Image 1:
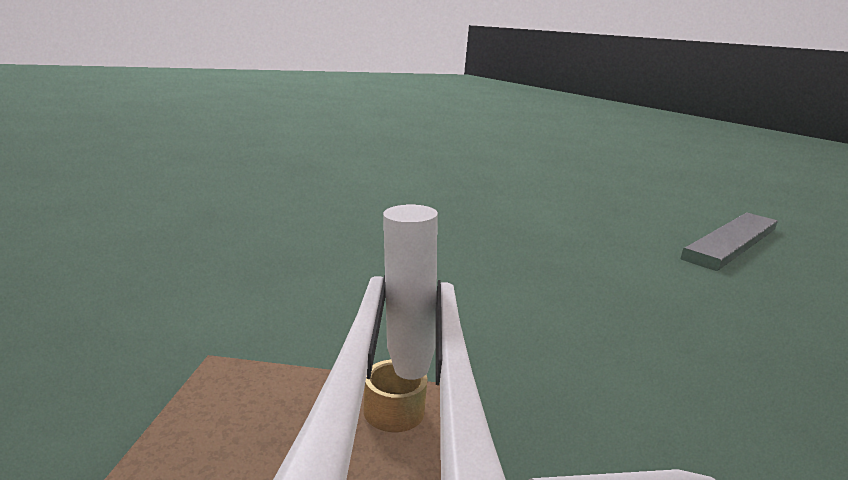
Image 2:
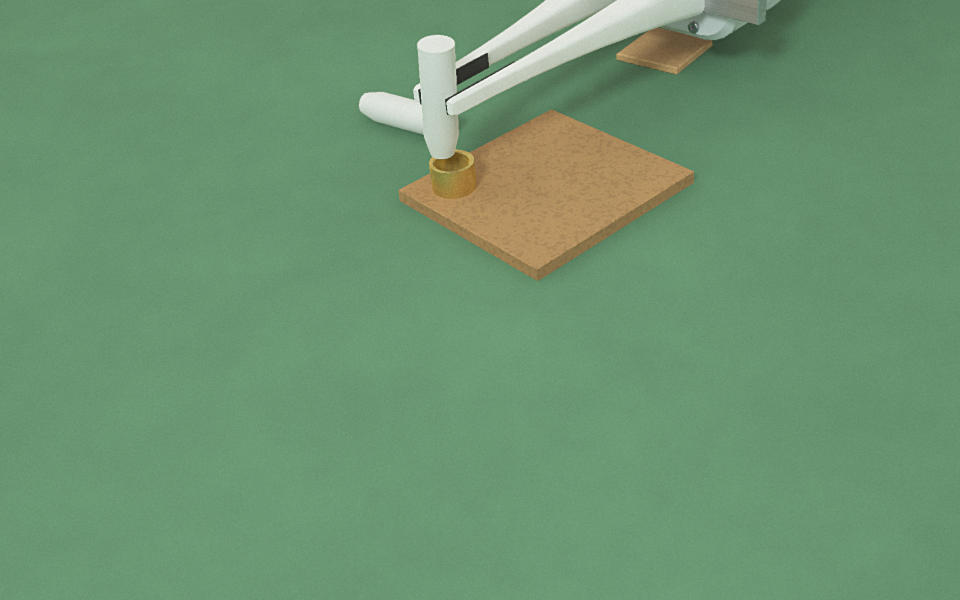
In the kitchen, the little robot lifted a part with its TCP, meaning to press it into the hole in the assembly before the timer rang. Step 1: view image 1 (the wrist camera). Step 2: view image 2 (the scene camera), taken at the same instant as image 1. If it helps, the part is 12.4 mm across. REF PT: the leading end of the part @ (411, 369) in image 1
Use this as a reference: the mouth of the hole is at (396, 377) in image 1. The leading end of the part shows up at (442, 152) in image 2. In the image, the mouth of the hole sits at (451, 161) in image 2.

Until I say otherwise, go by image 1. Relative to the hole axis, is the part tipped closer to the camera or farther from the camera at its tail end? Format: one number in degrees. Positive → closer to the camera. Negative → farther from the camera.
0
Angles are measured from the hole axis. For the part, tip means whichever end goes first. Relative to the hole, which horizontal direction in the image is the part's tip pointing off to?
Right
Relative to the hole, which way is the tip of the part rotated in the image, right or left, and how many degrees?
Right, 4 degrees
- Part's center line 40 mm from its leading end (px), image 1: (410, 223)
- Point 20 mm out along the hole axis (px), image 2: (445, 111)
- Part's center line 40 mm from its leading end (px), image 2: (436, 51)
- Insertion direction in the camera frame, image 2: [0.08, 0.78, 0.62]
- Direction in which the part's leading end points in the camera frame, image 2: [0.03, 0.76, 0.65]
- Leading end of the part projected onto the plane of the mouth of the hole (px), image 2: (443, 158)
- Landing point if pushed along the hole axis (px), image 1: (411, 377)
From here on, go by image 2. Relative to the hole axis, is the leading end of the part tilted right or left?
Left
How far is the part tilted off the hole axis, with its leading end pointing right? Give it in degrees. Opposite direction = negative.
-3
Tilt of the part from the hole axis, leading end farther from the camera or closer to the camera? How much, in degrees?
Farther, 3°
